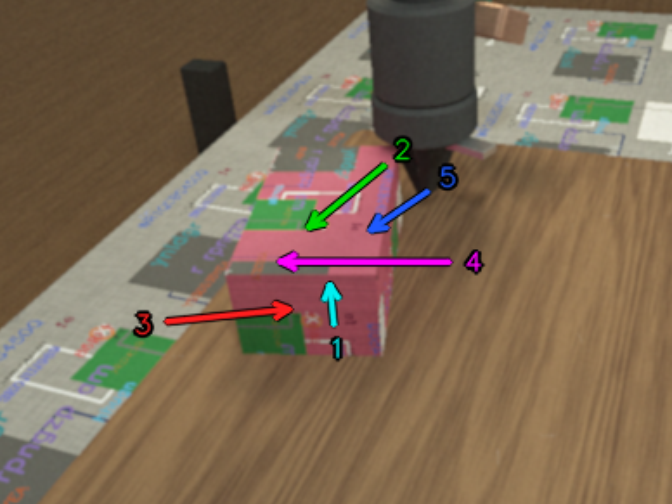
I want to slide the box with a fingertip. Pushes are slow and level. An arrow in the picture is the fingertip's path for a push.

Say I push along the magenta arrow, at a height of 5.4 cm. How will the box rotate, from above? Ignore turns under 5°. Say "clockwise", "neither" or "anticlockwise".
clockwise
